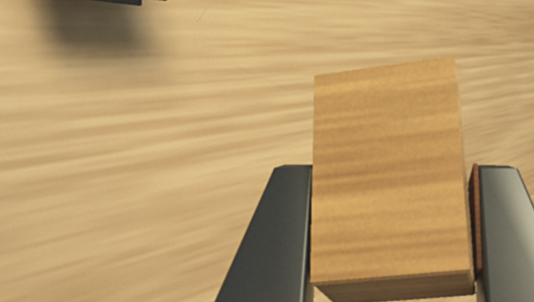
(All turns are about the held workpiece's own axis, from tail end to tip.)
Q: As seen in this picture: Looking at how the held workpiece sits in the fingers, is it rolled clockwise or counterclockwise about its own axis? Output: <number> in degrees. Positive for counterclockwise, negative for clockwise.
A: 11
